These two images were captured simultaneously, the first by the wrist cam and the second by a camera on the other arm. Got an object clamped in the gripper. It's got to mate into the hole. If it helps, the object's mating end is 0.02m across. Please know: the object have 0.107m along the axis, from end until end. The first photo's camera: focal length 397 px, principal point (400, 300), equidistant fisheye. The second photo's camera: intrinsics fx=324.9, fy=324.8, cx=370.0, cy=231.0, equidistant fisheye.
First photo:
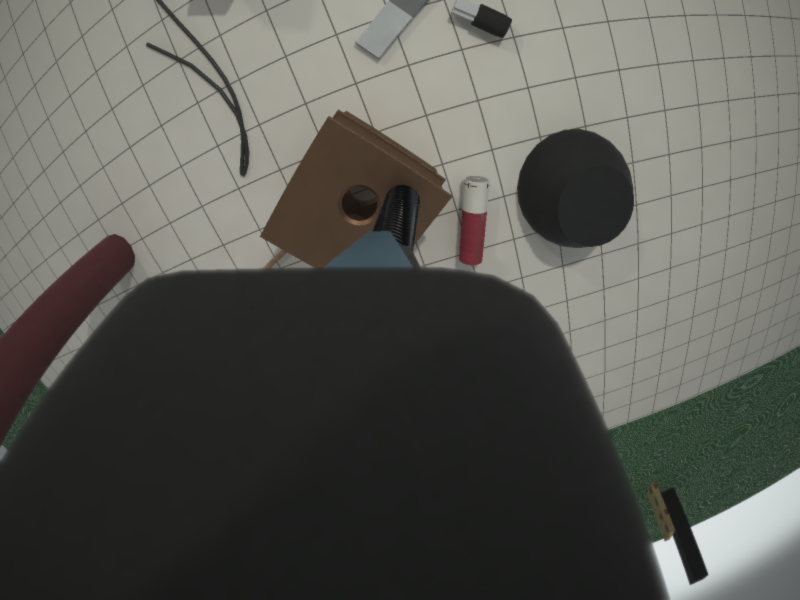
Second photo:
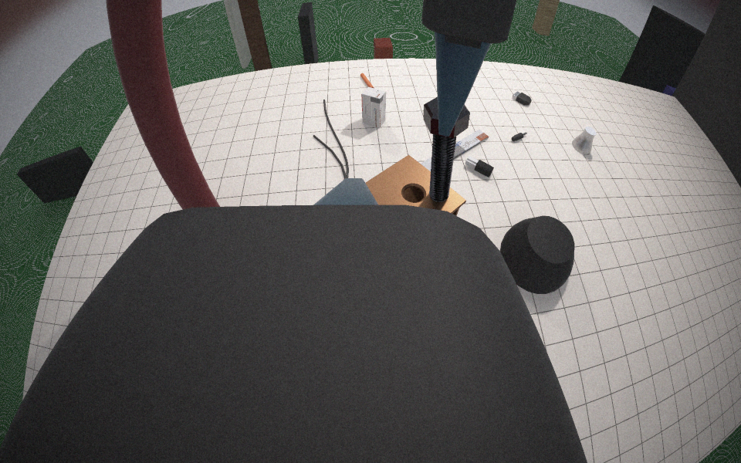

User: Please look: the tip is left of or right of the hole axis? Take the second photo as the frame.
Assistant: Right

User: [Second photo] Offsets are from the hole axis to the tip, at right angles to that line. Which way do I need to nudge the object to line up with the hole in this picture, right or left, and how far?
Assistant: Left, 24.9 mm

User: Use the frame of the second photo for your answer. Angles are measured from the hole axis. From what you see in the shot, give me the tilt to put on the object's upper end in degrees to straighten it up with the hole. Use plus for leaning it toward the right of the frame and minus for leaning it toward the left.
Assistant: 5°

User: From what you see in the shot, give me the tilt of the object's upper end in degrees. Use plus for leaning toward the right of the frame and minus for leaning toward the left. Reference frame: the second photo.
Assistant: -5°

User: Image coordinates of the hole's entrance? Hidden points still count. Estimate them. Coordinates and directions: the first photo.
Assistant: (359, 205)

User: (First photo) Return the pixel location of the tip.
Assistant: (402, 200)

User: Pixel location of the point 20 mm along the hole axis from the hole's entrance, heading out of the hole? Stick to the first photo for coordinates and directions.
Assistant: (355, 218)

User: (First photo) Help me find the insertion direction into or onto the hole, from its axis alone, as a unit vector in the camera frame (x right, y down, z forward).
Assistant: [0.00, -0.55, 0.83]

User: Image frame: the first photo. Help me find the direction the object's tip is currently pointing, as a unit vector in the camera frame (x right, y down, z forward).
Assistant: [0.09, -0.55, 0.83]

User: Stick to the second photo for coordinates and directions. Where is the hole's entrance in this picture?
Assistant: (413, 192)

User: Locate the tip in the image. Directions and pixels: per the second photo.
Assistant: (438, 195)

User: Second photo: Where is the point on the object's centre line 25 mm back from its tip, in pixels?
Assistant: (440, 178)

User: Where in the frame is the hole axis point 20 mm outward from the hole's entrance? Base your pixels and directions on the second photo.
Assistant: (415, 179)

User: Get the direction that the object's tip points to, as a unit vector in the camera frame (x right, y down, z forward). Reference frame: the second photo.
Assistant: [0.10, 0.54, 0.84]

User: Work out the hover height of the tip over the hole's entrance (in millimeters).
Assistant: 1.0

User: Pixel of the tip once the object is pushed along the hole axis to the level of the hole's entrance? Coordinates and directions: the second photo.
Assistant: (438, 195)

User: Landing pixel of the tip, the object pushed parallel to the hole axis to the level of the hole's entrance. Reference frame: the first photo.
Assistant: (402, 199)

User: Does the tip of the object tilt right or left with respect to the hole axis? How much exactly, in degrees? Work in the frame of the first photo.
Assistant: 5° right

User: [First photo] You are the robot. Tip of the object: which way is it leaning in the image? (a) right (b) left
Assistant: a
